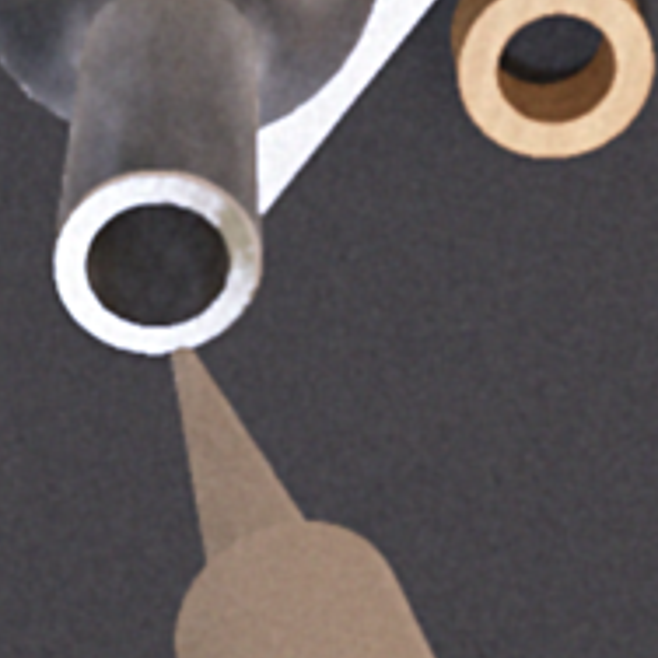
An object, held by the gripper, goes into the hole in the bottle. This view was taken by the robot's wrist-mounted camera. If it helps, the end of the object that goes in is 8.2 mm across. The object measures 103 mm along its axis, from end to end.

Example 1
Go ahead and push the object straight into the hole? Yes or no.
No. Swing the object's rear end 10° left and 7° away from the camera, pivoting on its tip. Move the object 2 mm left and 3 mm toward the camera. Then push it straight in.
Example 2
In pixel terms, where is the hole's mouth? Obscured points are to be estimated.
(157, 265)
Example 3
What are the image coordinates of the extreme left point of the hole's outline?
(82, 263)
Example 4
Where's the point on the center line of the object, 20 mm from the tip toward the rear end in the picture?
(232, 480)
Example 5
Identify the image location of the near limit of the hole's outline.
(160, 200)
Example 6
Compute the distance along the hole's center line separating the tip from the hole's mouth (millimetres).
7
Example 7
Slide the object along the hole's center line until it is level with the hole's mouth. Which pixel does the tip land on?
(184, 305)
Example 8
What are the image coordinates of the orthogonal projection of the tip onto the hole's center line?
(154, 313)
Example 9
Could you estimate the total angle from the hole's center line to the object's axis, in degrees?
12
